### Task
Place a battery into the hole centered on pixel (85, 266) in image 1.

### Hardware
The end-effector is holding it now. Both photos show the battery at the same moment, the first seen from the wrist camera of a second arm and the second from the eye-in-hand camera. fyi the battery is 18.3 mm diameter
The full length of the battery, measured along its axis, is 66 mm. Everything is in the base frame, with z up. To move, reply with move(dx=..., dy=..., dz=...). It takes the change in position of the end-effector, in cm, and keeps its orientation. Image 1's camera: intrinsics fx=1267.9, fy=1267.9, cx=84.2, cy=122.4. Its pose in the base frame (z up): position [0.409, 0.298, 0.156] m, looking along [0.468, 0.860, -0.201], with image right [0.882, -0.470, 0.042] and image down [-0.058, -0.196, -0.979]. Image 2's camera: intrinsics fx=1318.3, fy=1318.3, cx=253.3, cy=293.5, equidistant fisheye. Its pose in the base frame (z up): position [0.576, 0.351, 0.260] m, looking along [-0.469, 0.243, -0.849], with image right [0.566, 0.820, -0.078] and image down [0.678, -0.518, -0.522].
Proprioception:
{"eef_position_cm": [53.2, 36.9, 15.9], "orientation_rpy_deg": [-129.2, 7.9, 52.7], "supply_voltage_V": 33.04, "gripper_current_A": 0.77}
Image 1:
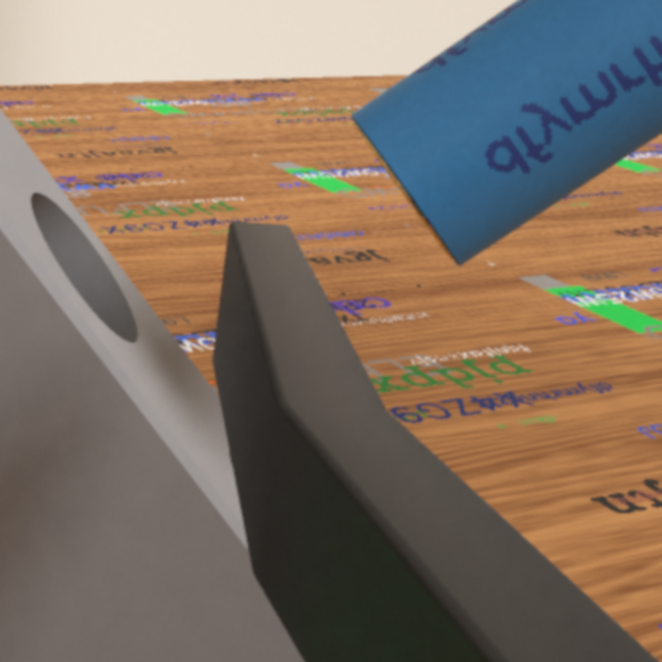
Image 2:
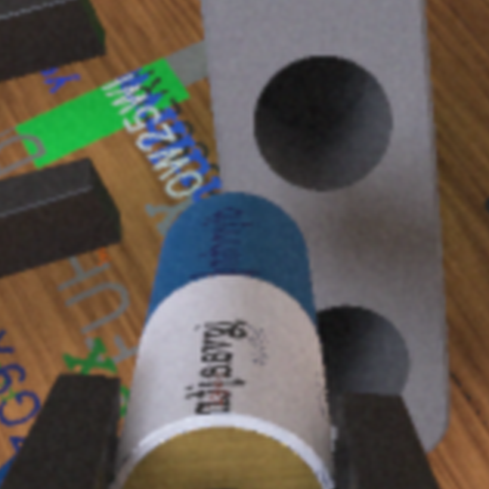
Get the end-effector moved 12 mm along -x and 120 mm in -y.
move(dx=-1.2, dy=-12.0, dz=0.0)

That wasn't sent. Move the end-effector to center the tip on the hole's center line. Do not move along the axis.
move(dx=0.2, dy=1.4, dz=0.7)
